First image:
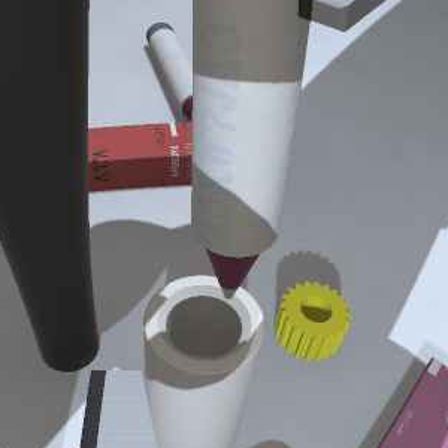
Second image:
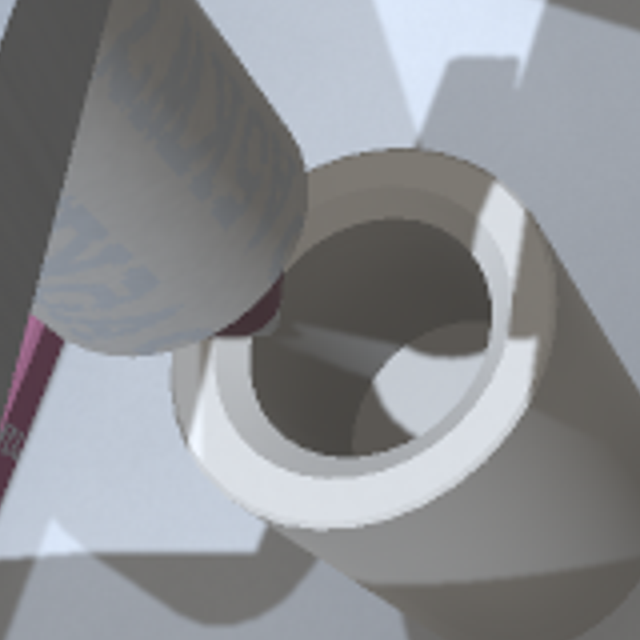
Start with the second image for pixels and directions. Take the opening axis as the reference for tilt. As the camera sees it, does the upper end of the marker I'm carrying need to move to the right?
No
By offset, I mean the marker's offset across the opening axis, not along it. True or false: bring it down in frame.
False
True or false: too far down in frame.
True
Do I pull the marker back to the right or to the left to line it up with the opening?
right
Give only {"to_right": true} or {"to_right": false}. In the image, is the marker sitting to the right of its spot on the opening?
{"to_right": false}
